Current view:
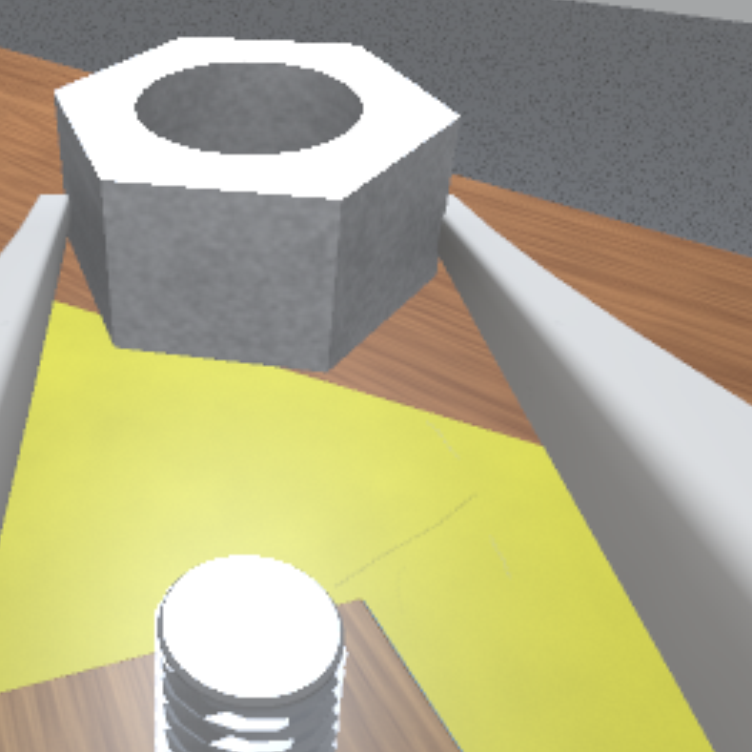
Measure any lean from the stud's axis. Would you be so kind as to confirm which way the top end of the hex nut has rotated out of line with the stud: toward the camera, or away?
Toward
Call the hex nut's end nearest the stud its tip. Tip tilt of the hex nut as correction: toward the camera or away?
As correction, the tip should be tilted 8° toward the camera.
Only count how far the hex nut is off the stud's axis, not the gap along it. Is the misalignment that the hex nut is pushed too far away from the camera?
Yes
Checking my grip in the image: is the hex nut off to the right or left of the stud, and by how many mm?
Left, 2.4 mm
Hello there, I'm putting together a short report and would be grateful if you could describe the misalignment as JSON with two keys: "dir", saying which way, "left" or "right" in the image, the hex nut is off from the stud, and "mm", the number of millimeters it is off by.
{"dir": "left", "mm": 2.4}
